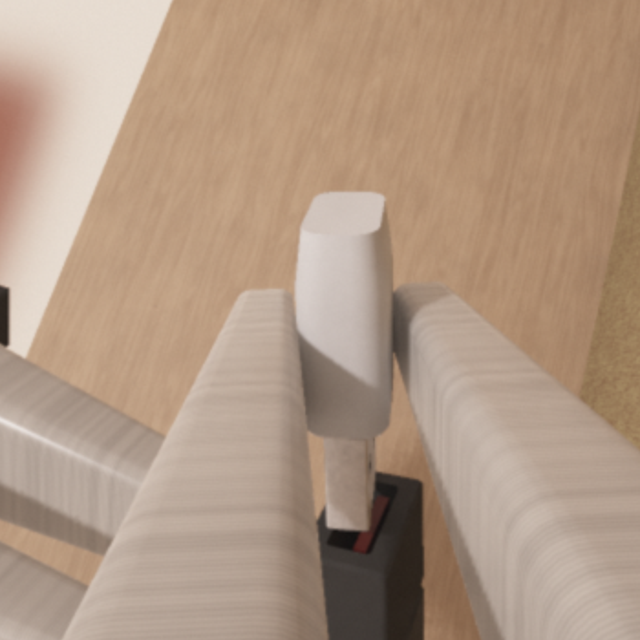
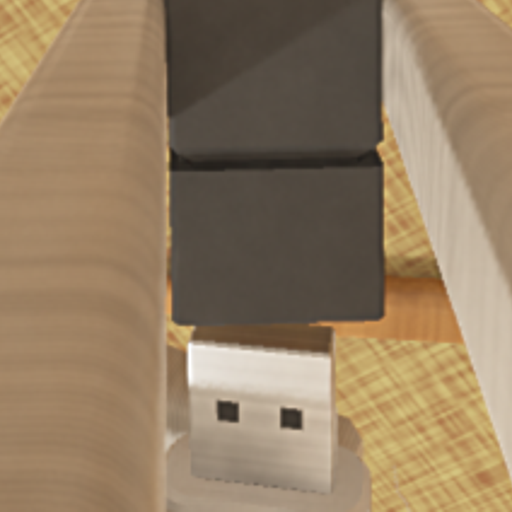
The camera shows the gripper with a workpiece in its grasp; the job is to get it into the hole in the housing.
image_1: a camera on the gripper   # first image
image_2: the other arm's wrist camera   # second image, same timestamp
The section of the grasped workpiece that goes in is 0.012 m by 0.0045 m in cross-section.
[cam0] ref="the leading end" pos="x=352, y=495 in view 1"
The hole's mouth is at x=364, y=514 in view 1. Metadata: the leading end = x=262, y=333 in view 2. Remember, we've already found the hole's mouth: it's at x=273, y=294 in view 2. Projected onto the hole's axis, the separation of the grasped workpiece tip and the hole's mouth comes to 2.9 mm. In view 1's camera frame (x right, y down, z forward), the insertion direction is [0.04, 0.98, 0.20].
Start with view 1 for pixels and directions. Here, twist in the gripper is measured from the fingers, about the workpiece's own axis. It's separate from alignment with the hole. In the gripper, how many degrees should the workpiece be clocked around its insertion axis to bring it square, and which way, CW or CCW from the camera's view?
11° CCW
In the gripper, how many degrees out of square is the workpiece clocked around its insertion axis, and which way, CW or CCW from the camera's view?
11° CW
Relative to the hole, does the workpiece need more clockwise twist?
Yes.
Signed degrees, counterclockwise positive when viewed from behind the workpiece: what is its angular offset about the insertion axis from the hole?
+12
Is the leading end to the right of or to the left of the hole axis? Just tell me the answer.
Left
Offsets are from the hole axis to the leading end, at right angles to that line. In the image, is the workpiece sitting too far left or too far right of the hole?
Left
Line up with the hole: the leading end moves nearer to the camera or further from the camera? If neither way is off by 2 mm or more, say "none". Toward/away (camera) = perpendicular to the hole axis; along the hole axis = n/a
none
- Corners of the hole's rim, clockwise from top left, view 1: x=359, y=477, x=400, y=486, x=370, y=555, x=324, y=544
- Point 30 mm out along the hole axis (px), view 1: x=358, y=262
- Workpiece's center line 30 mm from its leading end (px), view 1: x=345, y=239
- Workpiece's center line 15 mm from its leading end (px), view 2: x=264, y=503
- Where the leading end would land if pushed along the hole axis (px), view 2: x=261, y=300
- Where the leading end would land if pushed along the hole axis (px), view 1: x=353, y=518
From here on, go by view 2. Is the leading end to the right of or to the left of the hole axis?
Left
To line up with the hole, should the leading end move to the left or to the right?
Right
